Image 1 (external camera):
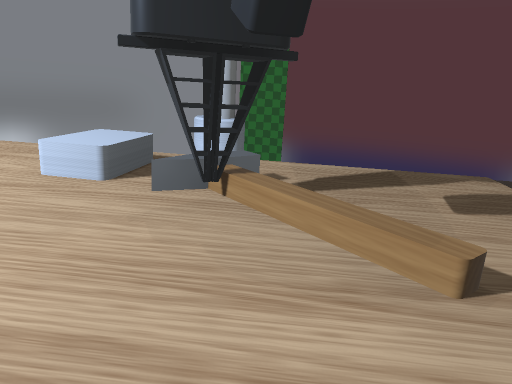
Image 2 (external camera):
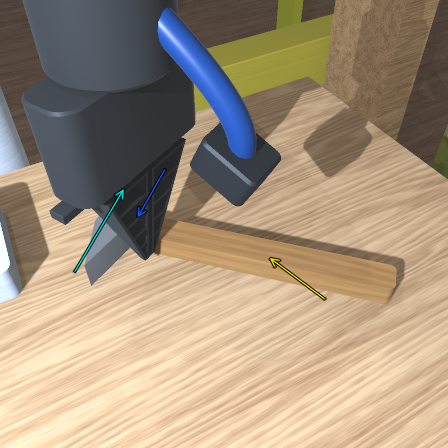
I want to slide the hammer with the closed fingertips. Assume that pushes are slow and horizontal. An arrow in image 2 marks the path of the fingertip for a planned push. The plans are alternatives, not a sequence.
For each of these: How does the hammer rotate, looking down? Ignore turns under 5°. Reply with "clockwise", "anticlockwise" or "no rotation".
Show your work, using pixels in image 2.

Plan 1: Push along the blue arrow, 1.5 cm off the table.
Center of mass: [136, 225]
Path: [164, 169] to [138, 216]
The line of the push goes through the center of mass.
That leaves almost no lever to turn it.
Answer: no rotation

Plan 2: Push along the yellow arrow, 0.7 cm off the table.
Center of mass: [136, 225]
Path: [324, 298] to [270, 258]
Looking along the push, its line passes 5.0 cm right of the center of mass.
Pushing on the right turns it counterclockwise.
Answer: anticlockwise
